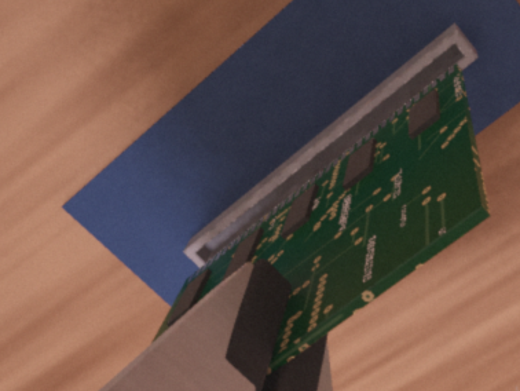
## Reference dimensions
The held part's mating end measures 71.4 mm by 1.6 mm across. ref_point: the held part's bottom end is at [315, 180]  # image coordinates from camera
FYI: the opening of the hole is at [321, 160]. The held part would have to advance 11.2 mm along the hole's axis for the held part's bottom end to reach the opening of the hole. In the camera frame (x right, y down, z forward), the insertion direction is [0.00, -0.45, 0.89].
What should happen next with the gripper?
It's lined up and straight, so guide it straight in.

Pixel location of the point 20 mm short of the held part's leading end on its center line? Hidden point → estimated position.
[302, 222]

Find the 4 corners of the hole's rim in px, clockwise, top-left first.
[194, 253], [454, 43], [464, 56], [205, 263]

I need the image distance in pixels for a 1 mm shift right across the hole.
4.8

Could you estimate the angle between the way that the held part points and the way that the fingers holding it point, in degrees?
0.0

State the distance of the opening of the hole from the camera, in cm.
16.9 cm

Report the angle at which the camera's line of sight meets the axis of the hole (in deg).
21.1

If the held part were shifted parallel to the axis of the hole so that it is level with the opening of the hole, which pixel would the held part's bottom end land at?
[322, 160]

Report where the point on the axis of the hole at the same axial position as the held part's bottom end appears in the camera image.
[315, 180]
